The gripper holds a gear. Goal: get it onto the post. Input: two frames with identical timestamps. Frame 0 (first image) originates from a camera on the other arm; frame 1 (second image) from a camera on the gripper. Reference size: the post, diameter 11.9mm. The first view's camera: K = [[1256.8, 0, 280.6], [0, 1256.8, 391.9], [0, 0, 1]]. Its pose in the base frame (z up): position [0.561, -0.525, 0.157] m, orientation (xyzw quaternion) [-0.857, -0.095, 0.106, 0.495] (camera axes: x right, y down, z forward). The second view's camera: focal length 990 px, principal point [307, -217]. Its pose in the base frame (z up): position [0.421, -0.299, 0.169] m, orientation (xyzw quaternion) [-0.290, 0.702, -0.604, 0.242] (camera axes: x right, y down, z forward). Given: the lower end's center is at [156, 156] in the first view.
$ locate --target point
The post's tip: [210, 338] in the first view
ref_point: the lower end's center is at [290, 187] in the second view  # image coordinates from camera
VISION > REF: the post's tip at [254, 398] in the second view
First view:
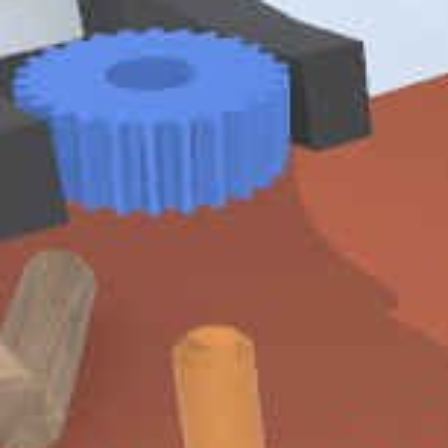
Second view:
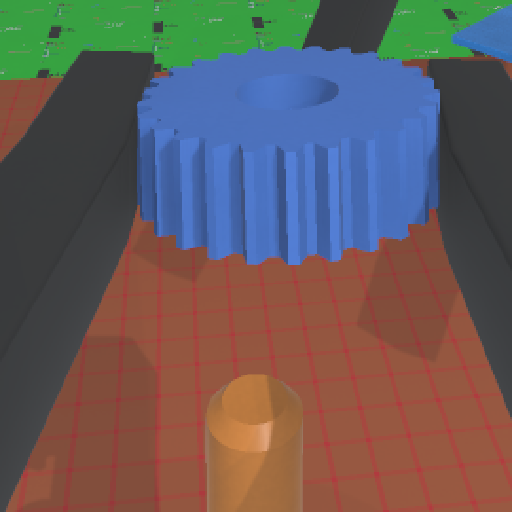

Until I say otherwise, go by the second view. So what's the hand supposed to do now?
Swing the gear's upper end 2.0 degrees right and 7.0 degrees toward the camera, pivoting on its lower end. Move the gear 4.1 mm left and 0.8 mm away from the camera. Then slide it straight on.
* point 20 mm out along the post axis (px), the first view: [194, 208]
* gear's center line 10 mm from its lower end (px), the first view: [152, 83]
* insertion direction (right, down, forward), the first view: [0.09, 0.87, 0.49]
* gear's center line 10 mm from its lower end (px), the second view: [287, 103]
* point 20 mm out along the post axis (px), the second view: [255, 248]
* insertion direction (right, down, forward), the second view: [-0.01, 0.99, 0.15]
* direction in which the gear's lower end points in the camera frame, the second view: [0.03, 1.00, 0.03]
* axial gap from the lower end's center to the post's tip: 28.3 mm
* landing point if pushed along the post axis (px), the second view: [288, 403]
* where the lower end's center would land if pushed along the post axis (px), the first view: [183, 344]
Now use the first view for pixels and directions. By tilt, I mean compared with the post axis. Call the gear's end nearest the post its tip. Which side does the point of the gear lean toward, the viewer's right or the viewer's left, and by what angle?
The viewer's left, 4.7°
